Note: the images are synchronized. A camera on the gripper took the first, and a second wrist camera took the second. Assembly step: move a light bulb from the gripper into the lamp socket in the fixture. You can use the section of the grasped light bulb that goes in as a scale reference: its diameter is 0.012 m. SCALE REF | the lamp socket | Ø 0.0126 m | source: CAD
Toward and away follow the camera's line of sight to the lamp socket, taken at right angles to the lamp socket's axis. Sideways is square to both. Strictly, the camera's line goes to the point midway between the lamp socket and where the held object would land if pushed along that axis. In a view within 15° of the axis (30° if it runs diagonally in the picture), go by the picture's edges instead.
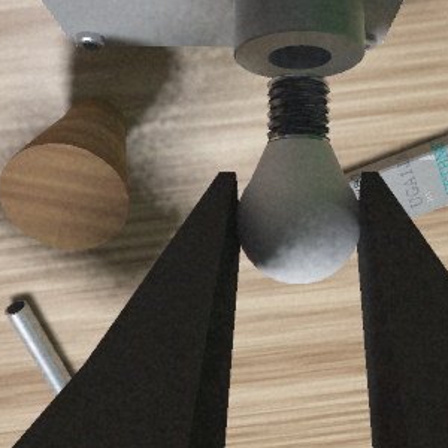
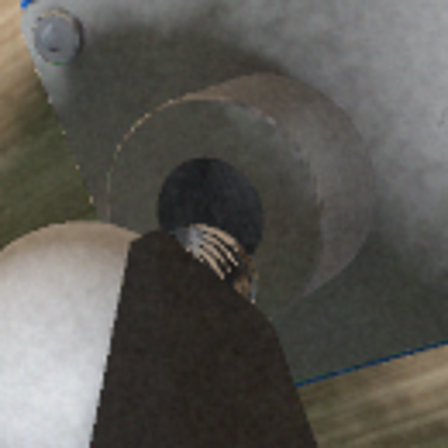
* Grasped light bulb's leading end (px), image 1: (298, 82)
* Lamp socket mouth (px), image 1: (299, 57)
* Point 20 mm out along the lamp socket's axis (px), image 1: (302, 157)
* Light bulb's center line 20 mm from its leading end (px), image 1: (298, 188)
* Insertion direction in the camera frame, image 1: [-0.03, -0.99, 0.12]
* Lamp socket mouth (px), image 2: (209, 215)
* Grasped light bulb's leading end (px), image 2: (206, 279)
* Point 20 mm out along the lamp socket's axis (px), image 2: (117, 262)
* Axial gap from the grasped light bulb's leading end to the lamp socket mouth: 7.1 mm
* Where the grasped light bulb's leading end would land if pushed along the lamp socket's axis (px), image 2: (235, 261)
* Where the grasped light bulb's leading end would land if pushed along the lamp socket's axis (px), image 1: (297, 46)

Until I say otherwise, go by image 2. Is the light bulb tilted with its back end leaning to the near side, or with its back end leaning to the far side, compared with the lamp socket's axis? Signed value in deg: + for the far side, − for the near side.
-1

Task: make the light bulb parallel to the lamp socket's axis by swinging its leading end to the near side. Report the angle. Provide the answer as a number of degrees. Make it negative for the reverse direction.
1
